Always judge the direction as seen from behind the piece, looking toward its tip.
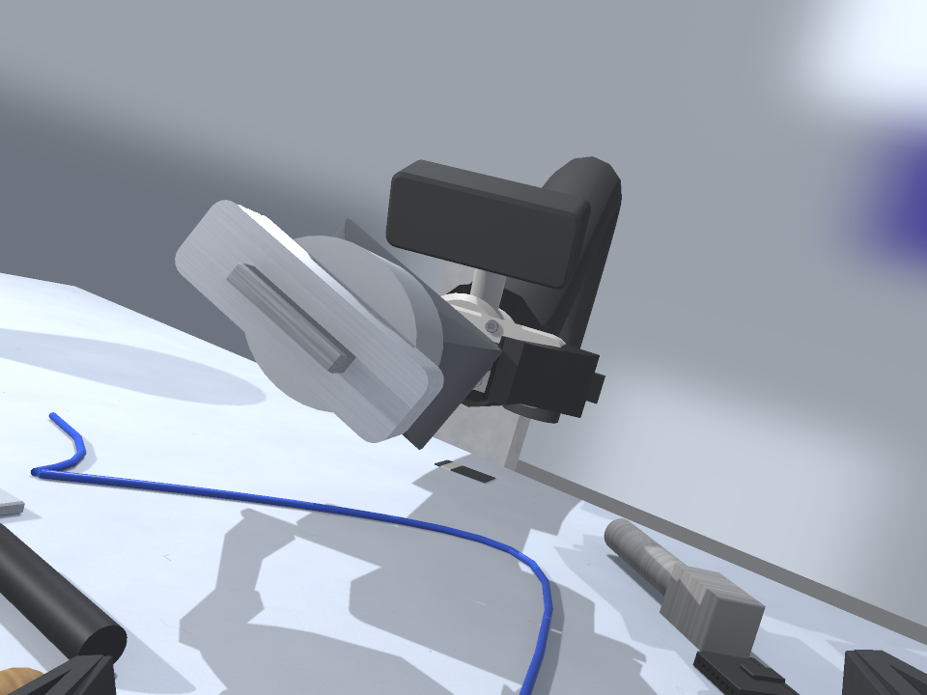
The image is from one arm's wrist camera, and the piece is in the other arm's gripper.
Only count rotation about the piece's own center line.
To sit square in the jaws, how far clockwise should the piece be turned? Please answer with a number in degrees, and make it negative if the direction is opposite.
23.6
